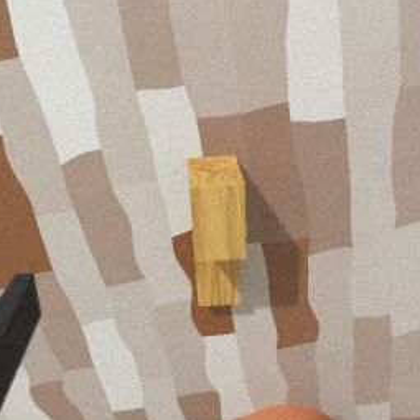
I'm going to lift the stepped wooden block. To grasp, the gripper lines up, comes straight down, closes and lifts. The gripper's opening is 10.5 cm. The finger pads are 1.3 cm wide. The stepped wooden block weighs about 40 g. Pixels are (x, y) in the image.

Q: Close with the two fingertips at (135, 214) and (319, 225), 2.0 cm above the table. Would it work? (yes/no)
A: yes
